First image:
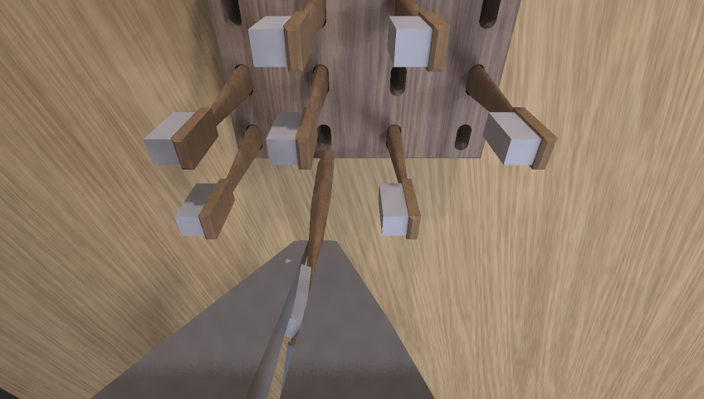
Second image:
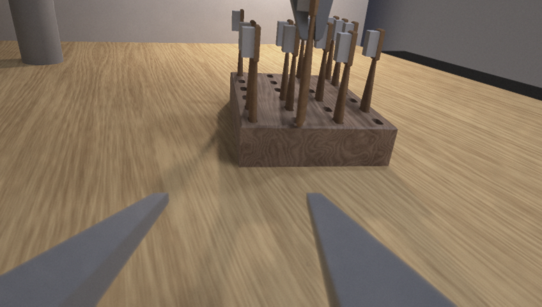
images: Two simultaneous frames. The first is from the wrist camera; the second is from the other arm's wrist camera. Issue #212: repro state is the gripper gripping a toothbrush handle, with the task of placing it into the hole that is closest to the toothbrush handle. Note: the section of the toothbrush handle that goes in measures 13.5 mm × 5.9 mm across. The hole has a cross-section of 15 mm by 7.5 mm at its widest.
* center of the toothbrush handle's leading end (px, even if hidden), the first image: [326, 156]
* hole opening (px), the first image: [324, 137]
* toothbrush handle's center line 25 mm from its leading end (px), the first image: [323, 181]
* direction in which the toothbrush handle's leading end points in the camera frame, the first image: [0.00, -0.59, 0.81]
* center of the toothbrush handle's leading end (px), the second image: [299, 125]
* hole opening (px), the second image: [296, 120]
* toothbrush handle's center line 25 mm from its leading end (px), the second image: [303, 95]
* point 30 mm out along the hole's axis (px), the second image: [299, 85]
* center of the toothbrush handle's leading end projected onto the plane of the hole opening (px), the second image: [299, 125]
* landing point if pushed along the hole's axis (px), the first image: [326, 156]
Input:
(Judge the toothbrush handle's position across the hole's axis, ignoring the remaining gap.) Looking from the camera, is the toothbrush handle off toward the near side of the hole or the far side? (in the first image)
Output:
Far side
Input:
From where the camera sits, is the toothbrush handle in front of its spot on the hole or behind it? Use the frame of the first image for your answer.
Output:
behind
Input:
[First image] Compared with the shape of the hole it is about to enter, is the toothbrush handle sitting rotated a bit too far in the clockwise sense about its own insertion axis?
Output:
Yes
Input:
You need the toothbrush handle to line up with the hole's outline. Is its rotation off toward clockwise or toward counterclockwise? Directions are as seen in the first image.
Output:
It's off toward clockwise.
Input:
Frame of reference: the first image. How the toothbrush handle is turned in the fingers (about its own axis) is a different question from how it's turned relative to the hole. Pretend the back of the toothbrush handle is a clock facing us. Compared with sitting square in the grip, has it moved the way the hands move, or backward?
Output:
It has moved the way the hands move, 29°.
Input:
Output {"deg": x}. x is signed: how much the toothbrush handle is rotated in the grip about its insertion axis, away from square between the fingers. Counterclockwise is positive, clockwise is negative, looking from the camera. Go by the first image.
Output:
{"deg": -29}
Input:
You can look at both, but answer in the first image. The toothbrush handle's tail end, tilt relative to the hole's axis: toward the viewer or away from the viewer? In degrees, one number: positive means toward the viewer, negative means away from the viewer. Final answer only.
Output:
0
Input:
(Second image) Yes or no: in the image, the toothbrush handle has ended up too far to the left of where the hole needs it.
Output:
No
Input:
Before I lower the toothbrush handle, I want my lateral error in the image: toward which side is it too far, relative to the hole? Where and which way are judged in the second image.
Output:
The right.
